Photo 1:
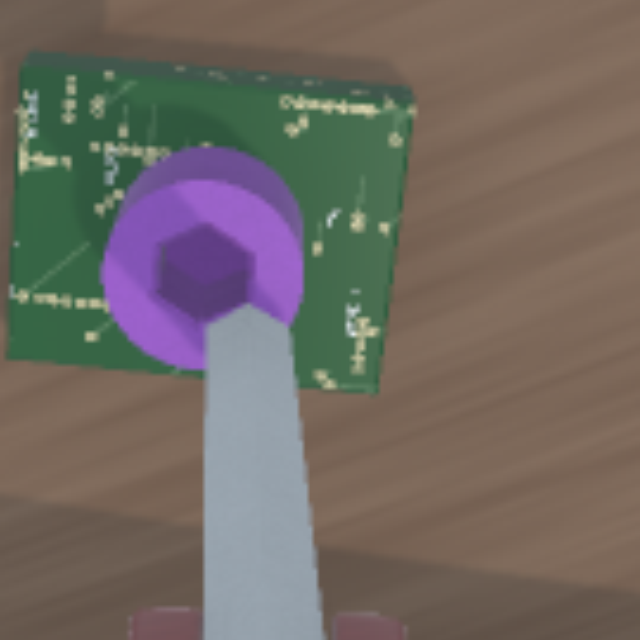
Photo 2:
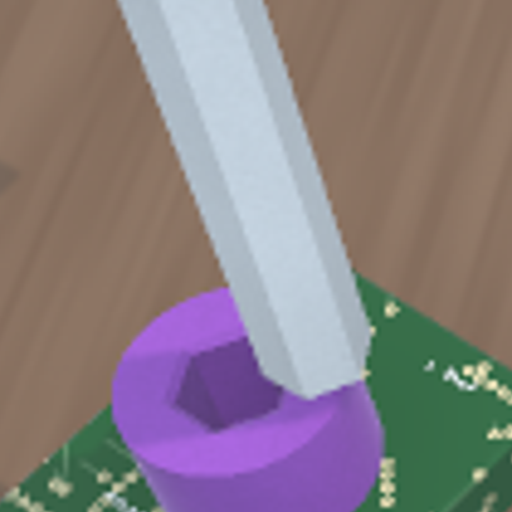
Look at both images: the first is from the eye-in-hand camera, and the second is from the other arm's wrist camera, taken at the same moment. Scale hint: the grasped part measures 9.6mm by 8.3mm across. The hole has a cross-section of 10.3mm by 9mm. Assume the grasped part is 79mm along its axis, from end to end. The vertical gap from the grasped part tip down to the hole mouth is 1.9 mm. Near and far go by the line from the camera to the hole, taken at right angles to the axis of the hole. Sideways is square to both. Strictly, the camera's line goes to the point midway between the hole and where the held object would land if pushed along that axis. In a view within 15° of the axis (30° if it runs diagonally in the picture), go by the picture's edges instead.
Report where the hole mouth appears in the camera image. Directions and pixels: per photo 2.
(231, 378)

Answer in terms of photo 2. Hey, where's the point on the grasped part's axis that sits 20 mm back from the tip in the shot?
(264, 203)

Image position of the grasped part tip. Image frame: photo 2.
(319, 359)

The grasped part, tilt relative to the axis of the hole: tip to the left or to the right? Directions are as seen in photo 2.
Left

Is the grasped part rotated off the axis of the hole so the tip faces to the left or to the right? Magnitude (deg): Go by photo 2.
2° left

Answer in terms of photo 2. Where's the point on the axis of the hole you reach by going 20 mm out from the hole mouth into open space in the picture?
(160, 232)

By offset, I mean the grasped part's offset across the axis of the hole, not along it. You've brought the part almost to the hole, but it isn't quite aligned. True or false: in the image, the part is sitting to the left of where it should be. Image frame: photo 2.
False

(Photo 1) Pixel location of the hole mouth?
(202, 277)

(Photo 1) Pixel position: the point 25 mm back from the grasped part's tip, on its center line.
(252, 455)

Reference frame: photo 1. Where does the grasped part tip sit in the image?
(247, 346)

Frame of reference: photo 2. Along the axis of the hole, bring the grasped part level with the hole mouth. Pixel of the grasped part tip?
(325, 372)

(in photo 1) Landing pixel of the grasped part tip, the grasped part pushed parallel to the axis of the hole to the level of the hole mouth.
(247, 339)
